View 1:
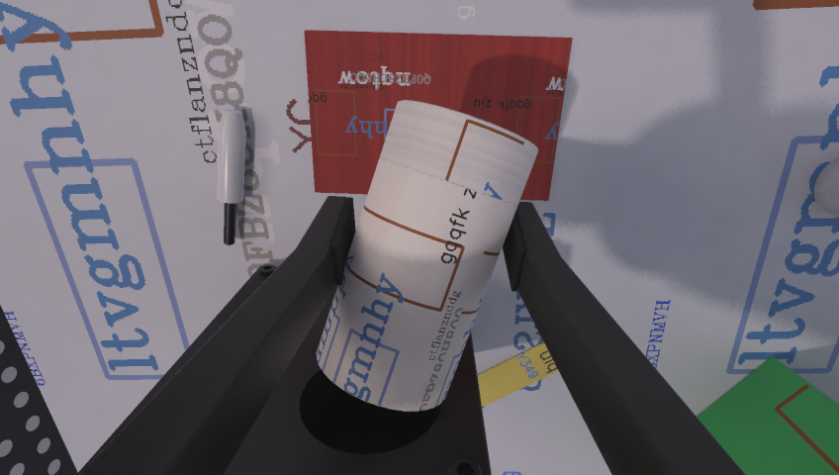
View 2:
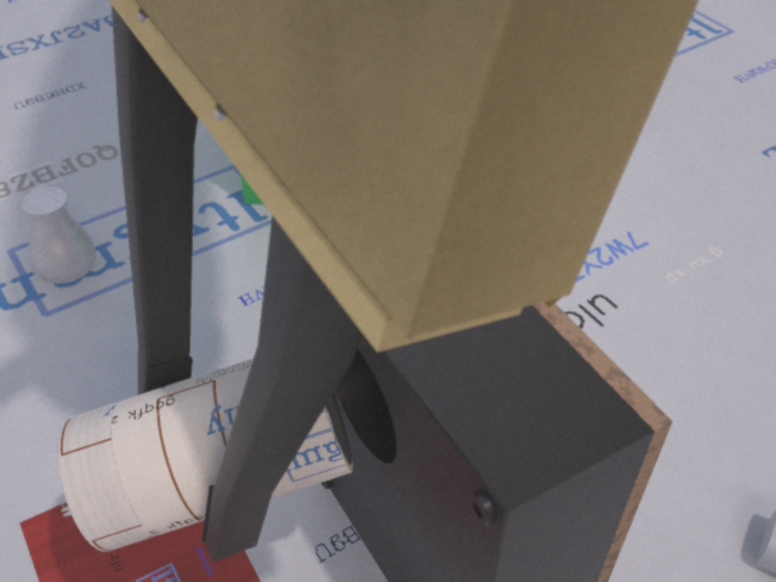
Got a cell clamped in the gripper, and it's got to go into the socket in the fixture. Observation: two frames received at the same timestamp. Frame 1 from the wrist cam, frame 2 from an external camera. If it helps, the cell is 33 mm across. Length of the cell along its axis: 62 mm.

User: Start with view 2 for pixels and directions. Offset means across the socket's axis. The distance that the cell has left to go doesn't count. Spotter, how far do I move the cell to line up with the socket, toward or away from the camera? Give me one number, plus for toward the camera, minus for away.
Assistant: +2.9 mm

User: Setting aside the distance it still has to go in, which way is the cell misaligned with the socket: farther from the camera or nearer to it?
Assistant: Farther

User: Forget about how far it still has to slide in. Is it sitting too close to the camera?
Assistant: No

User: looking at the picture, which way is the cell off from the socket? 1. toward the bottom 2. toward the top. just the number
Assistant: 2

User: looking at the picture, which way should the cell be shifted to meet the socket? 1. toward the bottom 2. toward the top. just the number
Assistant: 1

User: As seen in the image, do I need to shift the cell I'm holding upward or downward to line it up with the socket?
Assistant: downward

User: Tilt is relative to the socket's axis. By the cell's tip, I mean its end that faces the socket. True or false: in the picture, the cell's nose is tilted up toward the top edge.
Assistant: False

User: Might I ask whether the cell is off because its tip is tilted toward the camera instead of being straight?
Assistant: Yes
